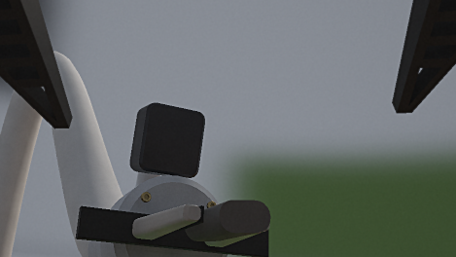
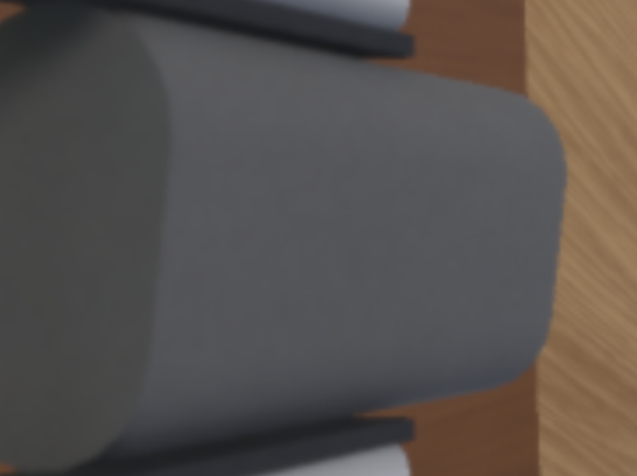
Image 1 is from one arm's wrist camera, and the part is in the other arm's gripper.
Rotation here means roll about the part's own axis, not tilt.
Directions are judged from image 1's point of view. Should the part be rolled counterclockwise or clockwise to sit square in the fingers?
clockwise

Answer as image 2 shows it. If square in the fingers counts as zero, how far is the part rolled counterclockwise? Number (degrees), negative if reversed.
-6

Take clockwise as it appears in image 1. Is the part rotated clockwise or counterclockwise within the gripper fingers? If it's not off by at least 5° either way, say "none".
counterclockwise

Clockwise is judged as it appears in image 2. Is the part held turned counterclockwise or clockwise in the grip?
clockwise
